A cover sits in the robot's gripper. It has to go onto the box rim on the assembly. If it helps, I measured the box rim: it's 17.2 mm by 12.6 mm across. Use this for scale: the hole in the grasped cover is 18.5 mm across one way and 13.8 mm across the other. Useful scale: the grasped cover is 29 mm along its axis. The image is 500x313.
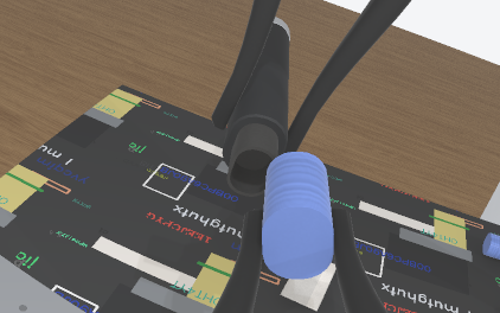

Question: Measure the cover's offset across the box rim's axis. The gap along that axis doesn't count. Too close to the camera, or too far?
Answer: Too far.
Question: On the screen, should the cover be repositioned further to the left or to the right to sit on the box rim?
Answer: It should be repositioned further to the left.
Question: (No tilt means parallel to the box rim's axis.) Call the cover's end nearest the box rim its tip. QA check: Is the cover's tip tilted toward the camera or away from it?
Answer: The tip is tilted 5° away from the camera.
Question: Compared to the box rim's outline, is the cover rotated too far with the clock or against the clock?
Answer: against
